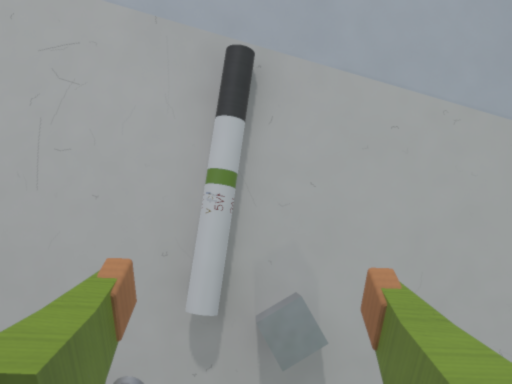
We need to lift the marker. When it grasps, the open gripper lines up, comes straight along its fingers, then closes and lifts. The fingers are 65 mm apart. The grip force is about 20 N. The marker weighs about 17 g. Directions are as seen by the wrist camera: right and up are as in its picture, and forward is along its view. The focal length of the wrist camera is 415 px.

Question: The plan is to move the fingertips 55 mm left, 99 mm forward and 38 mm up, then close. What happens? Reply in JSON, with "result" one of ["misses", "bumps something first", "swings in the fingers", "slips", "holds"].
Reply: {"result": "bumps something first"}
